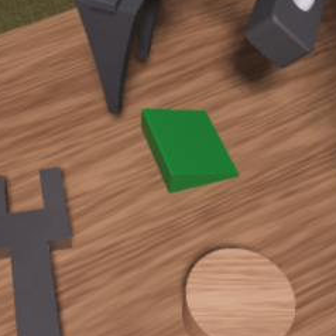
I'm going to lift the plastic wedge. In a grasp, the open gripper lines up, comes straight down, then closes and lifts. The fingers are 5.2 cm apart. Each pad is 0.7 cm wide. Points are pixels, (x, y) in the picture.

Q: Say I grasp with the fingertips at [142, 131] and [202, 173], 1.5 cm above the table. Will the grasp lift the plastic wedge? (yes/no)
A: no
